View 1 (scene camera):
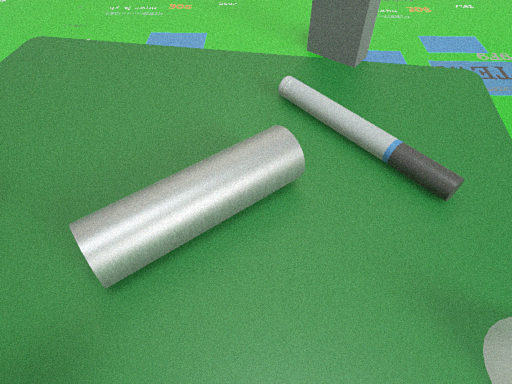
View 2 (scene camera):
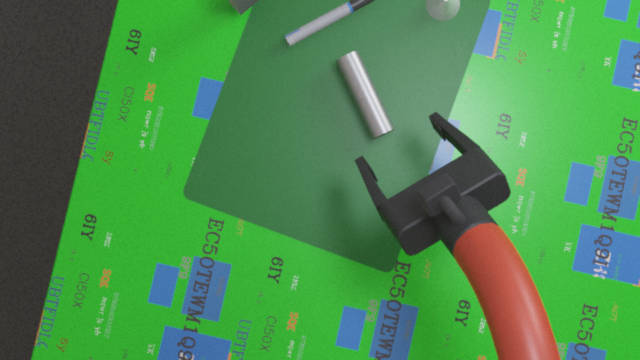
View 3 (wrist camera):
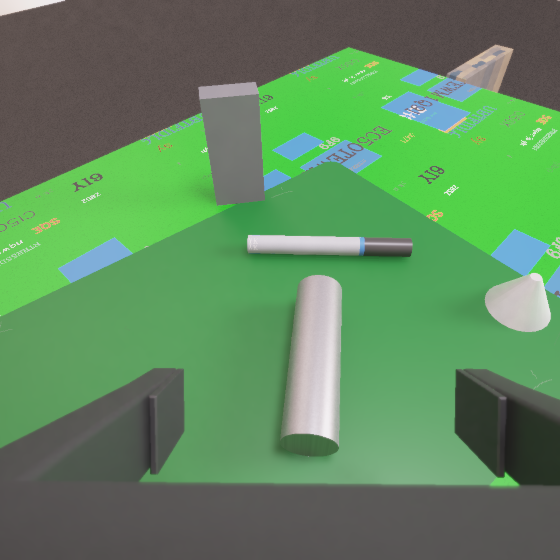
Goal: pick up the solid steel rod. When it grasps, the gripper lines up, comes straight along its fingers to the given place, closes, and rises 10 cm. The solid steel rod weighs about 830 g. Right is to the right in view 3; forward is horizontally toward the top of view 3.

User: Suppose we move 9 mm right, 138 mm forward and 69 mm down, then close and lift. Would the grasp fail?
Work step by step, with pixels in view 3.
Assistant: Open fingertips: [245, 261] and [382, 260]
Their height above the table: 51 mm
Way in: clear.
Between the pads: nothing. They close 13 mm to the side of it.
Answer: Yes.
